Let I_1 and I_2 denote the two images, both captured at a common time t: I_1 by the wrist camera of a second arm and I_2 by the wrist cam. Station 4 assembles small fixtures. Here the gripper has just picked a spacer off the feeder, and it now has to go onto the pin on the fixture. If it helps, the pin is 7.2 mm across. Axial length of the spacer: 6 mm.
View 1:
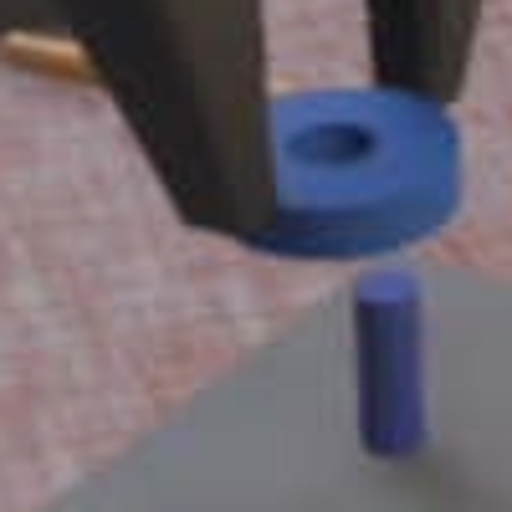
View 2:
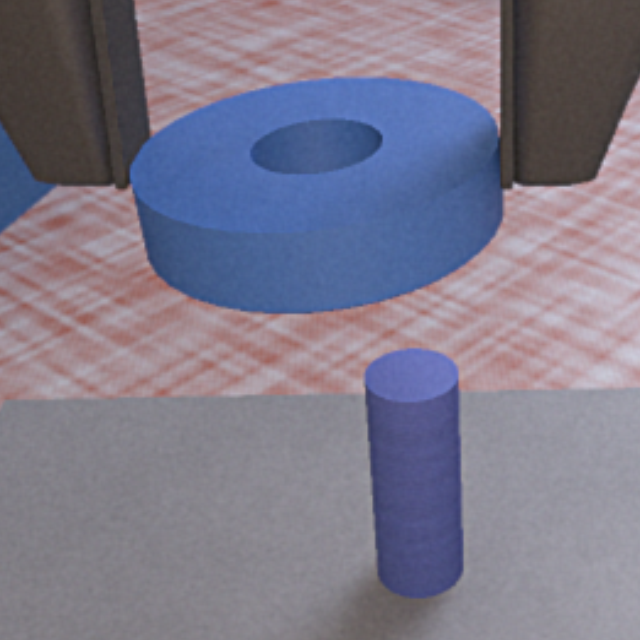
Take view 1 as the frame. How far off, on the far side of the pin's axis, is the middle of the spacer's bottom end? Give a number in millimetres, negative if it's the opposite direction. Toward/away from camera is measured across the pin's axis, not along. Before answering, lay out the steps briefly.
View 1: lower end at [335, 198], pin at [386, 285]
View 2: lower end at [327, 221], pin at [411, 374]
Let g be the gap along the axis, d the offset away from view 1's camera, and s the offset to the right in view 1
s ≈ -4.8 mm
In view 1 it looks 9.0 mm out along the axis: 0.88 g + 0.47 d + 0.01 s = 9.0
In view 2 it looks -5.6 mm across the axis (right is positive): 0.86 d + 0.51 s = -5.6
Solving: g = 12.2 mm, d = -3.7 mm
Answer: -3.7

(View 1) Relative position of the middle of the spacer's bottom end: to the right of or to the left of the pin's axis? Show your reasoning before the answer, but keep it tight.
Lower end at [335, 198], pin at [386, 285]
Gap along the axis ≈ 12.2 mm
Pushed straight on, it lands at [341, 303]
Its miss has a component of 46.0 px to the left
Scale that way ≈ 9.49 px/mm
Offset = 46.0 / 9.49 = 4.8 mm
Answer: left

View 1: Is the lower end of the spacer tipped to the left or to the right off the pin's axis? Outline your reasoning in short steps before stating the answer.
Lower end at [335, 198]
10 mm back along its center line: [328, 108]
If it were straight, that would be at [331, 106]
The difference has a component of 3.0 px to the left
At about 10.12 px/mm, that's 3.0 / 10.12 = 0.3 mm
Its back end leans asin(0.3 / 10) = 2° that way, so its lower end points to the right
Answer: right

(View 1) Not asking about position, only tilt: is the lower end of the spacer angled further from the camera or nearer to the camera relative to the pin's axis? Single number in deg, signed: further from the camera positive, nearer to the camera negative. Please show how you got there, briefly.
Lower end at [335, 198]
10 mm back along its center line: [328, 108]
If it were straight, that would be at [331, 106]
The difference has a component of 2.0 px nearer to the camera
At about 4.12 px/mm, that's 2.0 / 4.12 = 0.5 mm
Its back end leans asin(0.5 / 10) = 3° that way, so its lower end points further from the camera
Answer: +3
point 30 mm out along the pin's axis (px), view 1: [376, 16]
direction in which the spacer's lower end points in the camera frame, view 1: [0.04, 0.80, 0.60]
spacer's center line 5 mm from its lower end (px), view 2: [318, 160]
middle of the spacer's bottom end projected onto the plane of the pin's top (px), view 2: [338, 361]

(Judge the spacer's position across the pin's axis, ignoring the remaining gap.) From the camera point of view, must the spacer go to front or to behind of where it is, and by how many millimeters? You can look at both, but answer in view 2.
To front, 2.5 mm

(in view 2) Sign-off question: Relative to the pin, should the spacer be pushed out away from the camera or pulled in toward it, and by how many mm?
In toward the camera, 2.5 mm
